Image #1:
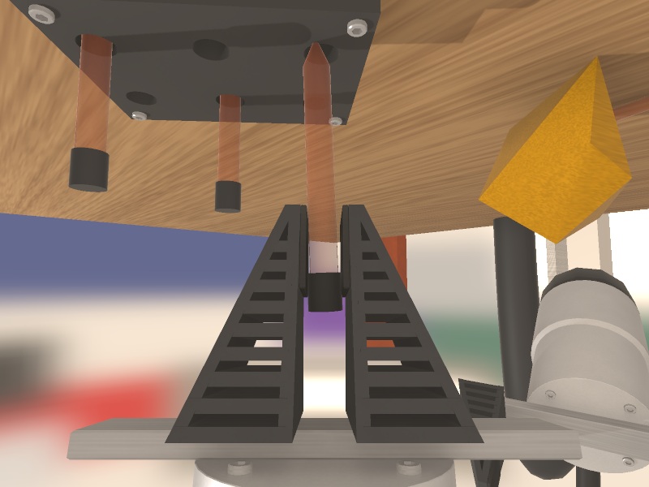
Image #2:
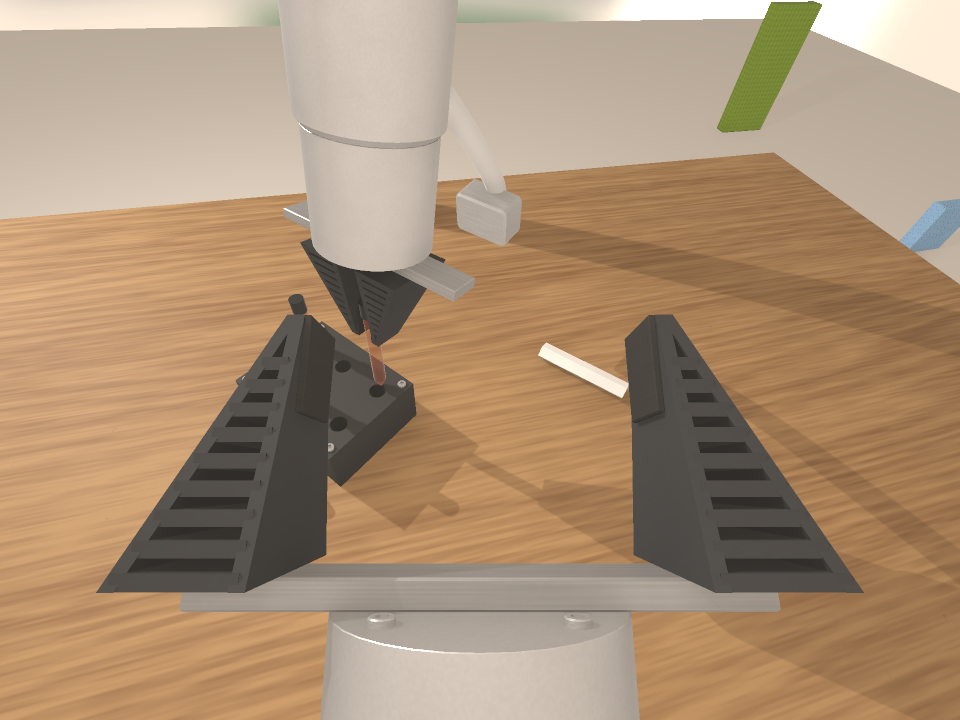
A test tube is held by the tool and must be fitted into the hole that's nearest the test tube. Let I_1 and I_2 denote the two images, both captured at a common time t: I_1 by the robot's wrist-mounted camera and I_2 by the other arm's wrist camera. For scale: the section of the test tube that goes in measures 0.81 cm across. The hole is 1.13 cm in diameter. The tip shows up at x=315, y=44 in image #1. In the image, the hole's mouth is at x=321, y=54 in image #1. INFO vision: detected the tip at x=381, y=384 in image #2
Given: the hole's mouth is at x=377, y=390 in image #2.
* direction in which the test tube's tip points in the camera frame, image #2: [-0.07, 0.62, 0.78]
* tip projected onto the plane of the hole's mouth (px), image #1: x=315, y=43
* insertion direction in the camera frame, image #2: [-0.05, 0.65, 0.76]
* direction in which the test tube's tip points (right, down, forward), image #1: [-0.04, -1.00, 0.09]
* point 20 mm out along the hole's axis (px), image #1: x=321, y=116
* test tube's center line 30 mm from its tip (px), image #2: x=376, y=356
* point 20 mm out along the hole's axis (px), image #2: x=373, y=372
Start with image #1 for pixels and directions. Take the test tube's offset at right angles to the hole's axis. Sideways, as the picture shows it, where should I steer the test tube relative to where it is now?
Further right
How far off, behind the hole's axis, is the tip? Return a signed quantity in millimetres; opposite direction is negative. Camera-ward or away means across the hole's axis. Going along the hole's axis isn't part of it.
-5.7
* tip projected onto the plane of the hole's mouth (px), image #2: x=381, y=384
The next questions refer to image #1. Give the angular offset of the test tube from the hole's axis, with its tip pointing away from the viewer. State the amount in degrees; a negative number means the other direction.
-1
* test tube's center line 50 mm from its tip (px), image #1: x=321, y=209
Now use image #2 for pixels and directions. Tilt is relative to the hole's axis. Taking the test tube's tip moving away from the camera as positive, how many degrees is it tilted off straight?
2°
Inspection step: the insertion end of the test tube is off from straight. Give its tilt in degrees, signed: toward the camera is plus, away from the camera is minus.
-2°
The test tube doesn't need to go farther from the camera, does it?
No, it doesn't.
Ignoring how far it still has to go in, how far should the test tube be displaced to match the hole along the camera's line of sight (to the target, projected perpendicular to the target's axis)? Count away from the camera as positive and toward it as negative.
-4.9 mm
